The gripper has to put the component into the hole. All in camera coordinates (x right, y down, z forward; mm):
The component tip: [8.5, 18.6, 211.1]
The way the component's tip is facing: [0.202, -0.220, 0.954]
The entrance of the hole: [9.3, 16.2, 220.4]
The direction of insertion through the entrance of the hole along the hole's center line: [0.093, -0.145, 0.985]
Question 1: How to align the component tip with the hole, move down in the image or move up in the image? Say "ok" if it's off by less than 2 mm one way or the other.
ok

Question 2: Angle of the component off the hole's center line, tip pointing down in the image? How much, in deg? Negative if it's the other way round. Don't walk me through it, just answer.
-5

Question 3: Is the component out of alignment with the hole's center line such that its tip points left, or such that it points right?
Right
